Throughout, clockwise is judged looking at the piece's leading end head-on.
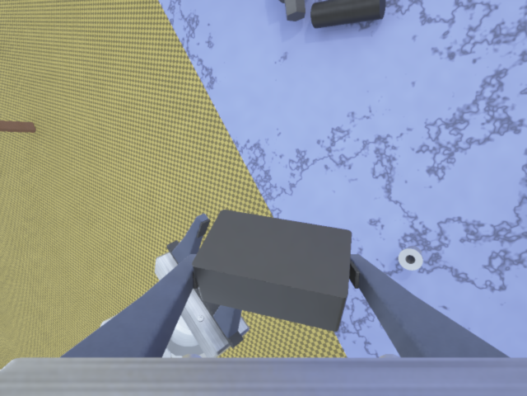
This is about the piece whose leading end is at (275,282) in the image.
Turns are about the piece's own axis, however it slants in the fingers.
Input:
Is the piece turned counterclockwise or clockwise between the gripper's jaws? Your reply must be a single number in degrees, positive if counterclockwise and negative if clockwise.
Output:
14.9
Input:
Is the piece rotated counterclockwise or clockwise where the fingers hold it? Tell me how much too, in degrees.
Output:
Counterclockwise, 14.9°
